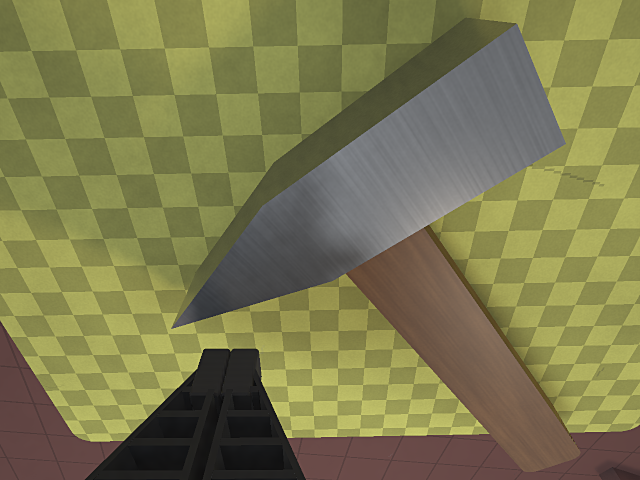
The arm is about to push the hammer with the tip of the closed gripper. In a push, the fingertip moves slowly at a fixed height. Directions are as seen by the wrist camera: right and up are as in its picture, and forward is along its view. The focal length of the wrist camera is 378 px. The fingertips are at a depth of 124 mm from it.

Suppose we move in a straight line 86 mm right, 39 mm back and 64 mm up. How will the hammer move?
It slides along with almost no turn.

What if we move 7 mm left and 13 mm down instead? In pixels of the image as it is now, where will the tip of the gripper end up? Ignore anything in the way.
[212, 401]

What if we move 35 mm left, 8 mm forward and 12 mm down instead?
[139, 390]

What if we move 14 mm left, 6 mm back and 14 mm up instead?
[184, 323]

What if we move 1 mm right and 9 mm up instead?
[235, 337]
